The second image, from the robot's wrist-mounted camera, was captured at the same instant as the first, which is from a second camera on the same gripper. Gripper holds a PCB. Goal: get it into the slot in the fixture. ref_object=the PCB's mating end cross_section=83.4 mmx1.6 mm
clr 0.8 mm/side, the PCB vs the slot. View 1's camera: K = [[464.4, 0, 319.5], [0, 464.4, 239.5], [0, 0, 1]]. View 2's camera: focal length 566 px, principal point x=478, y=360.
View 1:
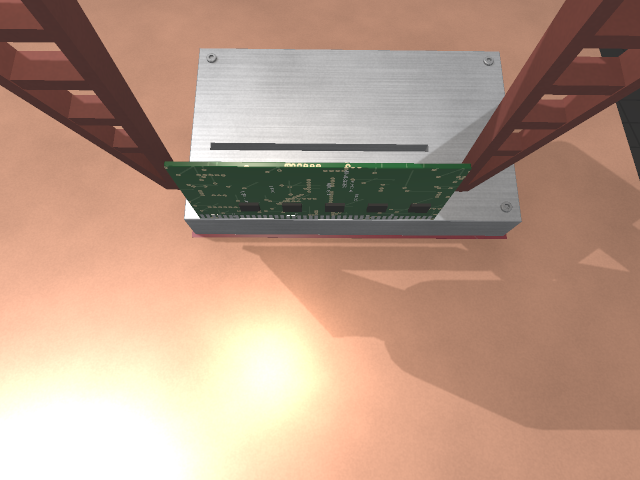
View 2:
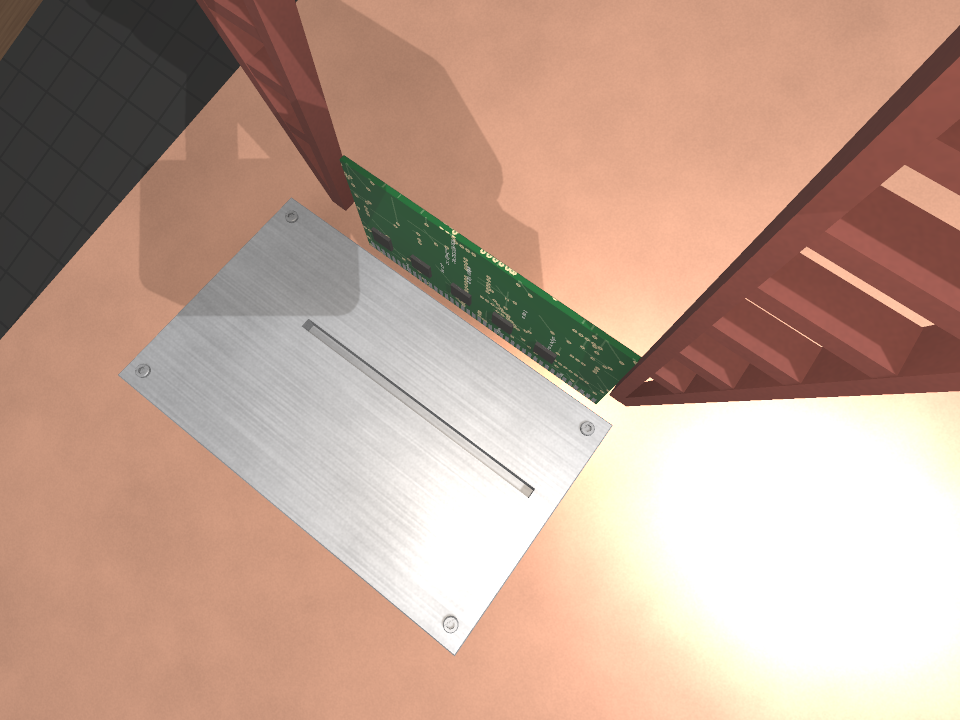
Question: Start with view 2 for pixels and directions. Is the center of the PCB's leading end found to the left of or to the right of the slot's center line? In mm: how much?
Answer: Right, 22.8 mm
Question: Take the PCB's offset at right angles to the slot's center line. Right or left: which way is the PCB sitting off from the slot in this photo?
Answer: right
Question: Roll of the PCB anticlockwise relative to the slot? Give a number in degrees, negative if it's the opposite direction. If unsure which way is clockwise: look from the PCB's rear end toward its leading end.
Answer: 0
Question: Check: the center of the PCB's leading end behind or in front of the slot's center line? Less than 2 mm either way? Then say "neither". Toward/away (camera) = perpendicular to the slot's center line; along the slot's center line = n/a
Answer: Behind
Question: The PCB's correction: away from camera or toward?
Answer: Toward the camera.
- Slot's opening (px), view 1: x=319, y=147
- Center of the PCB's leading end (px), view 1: x=317, y=217
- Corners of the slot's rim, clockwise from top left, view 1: x=211, y=142, x=426, y=144, x=427, y=151, x=211, y=150
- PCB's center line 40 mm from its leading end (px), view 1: x=318, y=168
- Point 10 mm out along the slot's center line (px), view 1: x=320, y=134
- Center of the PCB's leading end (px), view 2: x=479, y=319
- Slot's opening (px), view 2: x=413, y=404
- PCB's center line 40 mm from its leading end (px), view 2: x=482, y=256
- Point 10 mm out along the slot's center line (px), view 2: x=410, y=396
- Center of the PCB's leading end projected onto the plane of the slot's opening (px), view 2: x=479, y=326
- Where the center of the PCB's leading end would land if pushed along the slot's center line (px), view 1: x=317, y=222
